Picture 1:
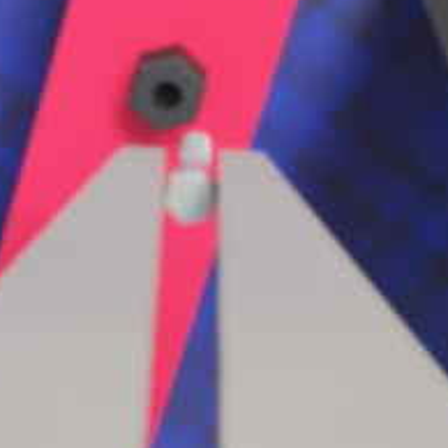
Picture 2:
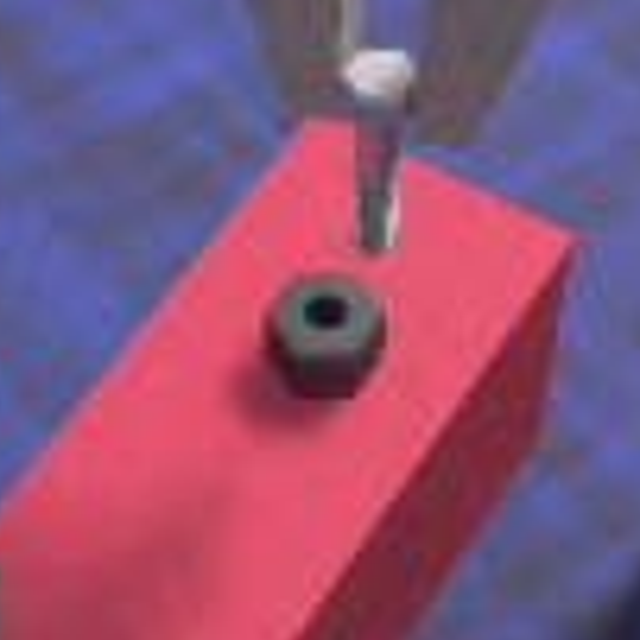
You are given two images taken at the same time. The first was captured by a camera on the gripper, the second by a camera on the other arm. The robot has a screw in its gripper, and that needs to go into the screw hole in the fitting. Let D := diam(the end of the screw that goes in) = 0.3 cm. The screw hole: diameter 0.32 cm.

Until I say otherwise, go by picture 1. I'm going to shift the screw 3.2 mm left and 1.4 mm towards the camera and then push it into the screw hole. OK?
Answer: Not yet. Tilt the screw's back end 3 deg away from the camera, pivoting on its tip. Then make that move, and slide it straight in.
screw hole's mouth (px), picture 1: (167, 95)
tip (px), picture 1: (195, 145)
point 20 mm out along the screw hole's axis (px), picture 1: (161, 165)
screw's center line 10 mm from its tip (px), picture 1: (192, 178)
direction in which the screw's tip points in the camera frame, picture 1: [0.10, -0.26, 0.96]
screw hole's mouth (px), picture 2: (326, 312)
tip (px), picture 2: (371, 244)
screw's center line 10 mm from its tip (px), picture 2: (377, 140)
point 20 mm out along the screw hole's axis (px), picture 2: (337, 126)
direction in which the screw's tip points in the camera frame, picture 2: [-0.05, 0.61, 0.79]
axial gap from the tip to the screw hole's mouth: 10.7 mm
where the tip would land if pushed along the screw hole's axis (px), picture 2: (363, 338)
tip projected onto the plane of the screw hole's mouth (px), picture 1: (196, 109)
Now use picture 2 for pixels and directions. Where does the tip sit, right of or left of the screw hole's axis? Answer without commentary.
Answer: right
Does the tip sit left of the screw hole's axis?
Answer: no
